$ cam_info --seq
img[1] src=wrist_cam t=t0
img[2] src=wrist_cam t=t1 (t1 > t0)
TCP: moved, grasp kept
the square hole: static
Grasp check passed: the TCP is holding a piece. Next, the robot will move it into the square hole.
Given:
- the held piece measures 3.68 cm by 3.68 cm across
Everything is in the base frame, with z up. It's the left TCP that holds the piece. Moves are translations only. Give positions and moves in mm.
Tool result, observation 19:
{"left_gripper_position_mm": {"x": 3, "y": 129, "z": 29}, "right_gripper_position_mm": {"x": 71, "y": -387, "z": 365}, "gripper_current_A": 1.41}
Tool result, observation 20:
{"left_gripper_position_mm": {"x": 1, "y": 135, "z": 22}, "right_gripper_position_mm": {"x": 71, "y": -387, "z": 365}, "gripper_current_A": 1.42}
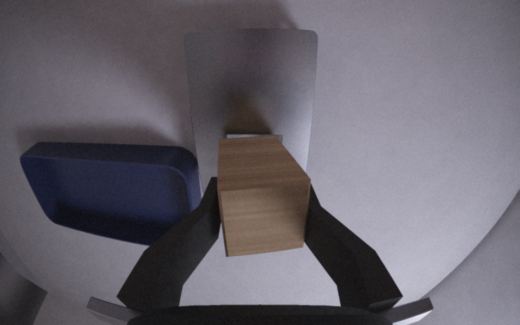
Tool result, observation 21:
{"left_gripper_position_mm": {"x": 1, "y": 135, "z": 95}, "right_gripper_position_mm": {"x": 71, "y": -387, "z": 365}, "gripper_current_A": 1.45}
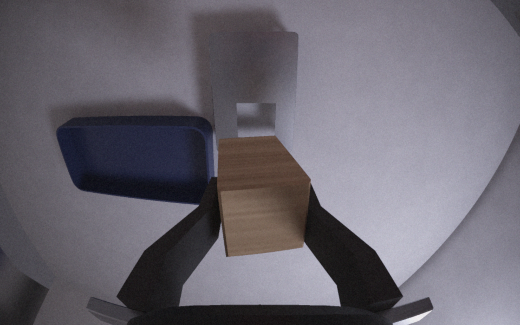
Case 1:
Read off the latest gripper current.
1.45 A

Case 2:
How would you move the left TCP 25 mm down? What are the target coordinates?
{"x": 1, "y": 135, "z": 70}
